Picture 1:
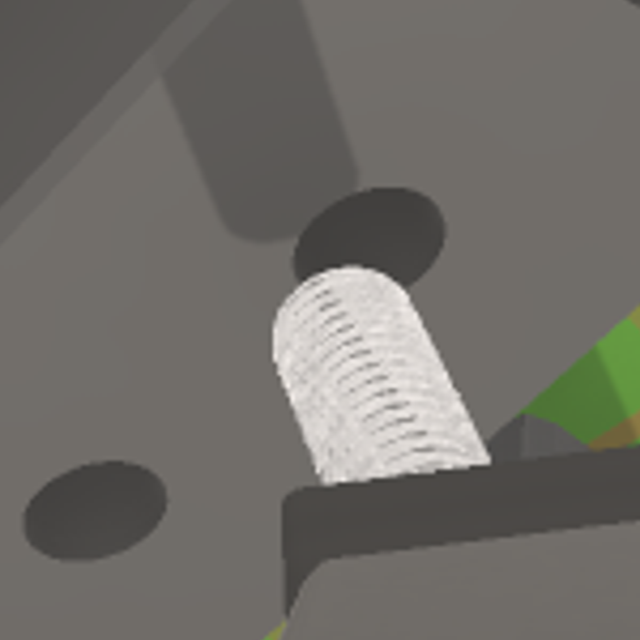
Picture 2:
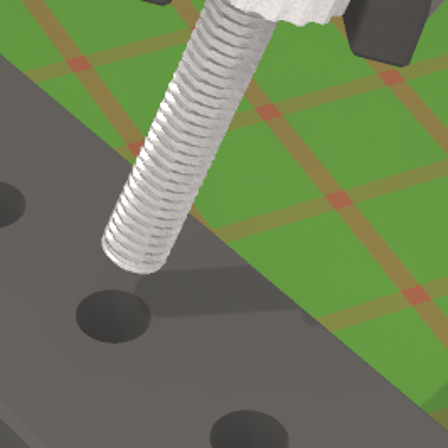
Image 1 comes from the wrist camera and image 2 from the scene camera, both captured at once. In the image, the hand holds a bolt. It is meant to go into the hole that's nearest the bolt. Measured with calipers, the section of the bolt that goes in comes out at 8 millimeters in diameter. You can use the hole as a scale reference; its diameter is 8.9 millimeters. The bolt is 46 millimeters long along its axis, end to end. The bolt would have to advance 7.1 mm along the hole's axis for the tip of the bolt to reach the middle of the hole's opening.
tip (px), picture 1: [343, 330]
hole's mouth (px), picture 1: [369, 247]
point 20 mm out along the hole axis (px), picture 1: [490, 516]
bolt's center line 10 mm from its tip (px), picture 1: [385, 428]
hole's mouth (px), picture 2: [113, 316]
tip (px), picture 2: [132, 251]
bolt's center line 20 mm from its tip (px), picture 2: [193, 117]
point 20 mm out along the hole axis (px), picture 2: [119, 185]
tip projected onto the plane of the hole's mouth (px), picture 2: [130, 295]
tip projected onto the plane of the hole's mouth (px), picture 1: [305, 241]
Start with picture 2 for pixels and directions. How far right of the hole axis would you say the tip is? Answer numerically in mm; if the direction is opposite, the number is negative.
2
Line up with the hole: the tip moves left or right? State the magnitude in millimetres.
left, 2 mm
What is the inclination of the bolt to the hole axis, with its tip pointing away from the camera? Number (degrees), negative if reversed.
-3
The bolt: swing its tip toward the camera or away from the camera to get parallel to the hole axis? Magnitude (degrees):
away, 3 degrees
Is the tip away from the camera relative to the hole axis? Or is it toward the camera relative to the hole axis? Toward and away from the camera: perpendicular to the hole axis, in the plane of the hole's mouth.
away
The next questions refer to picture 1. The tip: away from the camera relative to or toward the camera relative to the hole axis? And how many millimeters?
toward, 3 mm
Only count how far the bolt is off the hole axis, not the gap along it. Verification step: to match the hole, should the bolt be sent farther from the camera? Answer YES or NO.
YES
